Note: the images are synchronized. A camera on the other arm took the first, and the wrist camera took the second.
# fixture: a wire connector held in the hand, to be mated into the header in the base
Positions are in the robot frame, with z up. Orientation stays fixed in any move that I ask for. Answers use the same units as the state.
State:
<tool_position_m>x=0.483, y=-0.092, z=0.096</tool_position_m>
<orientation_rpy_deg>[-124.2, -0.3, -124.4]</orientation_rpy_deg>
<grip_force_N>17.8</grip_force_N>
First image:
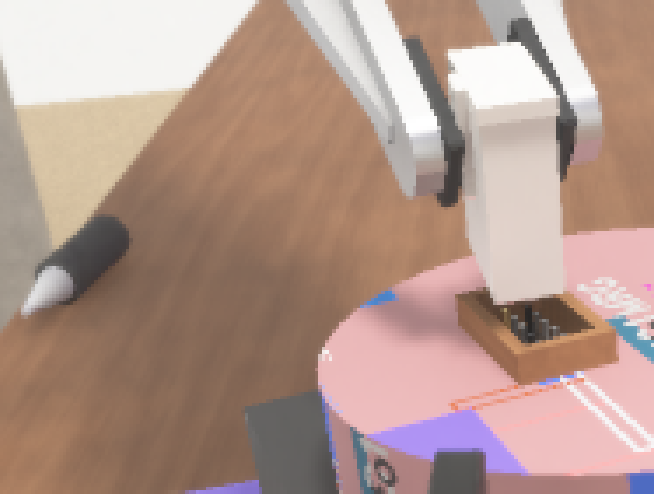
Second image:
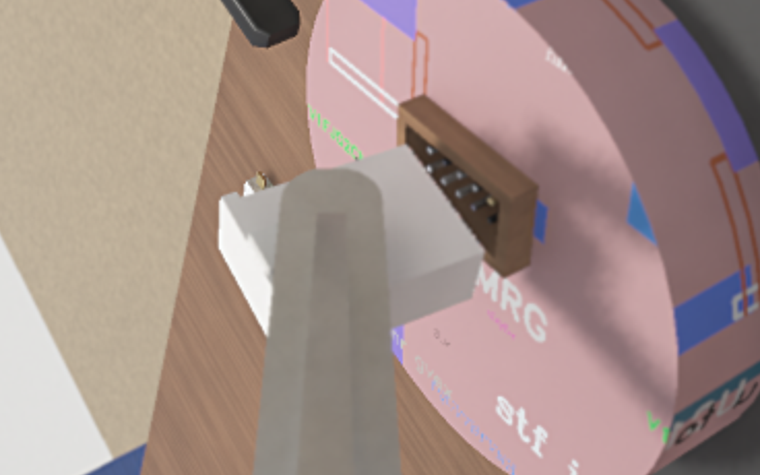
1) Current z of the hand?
0.096
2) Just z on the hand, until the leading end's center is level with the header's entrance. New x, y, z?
x=0.483, y=-0.092, z=0.092
